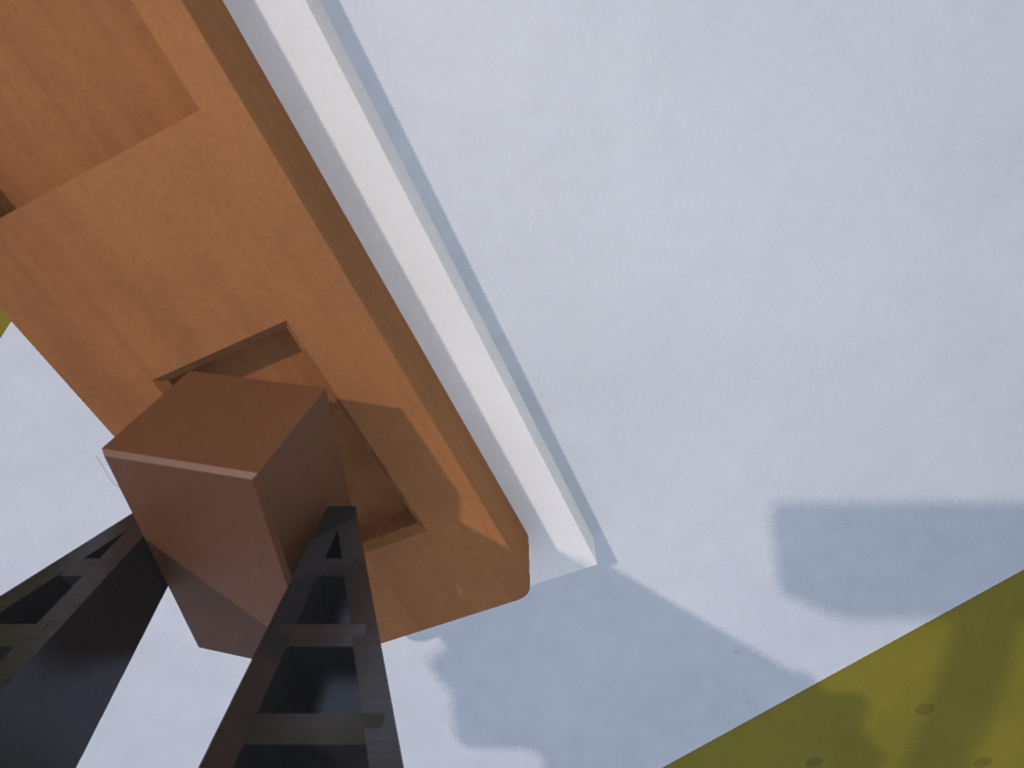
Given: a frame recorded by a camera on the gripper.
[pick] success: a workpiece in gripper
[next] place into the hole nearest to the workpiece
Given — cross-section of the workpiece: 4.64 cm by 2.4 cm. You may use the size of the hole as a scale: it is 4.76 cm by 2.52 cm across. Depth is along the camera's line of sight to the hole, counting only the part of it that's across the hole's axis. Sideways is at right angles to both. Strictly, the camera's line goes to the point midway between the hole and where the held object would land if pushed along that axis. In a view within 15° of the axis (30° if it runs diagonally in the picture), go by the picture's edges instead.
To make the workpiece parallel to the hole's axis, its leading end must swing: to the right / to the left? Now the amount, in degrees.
8 deg left

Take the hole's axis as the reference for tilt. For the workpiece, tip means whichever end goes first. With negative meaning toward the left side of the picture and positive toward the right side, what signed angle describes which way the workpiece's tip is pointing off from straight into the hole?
+8°

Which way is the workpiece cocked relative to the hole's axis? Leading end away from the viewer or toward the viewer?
Toward

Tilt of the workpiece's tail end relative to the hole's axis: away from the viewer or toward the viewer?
Away

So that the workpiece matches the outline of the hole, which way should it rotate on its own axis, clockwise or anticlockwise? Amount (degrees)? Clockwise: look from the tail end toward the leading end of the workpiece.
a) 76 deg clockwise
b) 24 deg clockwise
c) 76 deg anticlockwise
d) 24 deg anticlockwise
d

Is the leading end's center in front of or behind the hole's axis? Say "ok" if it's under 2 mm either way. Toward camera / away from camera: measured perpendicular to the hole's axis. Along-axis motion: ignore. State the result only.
ok

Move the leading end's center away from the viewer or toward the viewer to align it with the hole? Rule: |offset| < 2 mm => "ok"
ok

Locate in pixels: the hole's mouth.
(298, 460)

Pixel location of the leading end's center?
(289, 482)

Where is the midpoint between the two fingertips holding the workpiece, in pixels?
(255, 528)

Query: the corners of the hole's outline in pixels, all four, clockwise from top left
(164, 384), (284, 331), (417, 527), (310, 565)

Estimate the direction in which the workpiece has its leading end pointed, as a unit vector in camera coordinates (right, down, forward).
[0.22, -0.56, 0.80]

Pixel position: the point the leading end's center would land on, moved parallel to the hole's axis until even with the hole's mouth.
(299, 461)
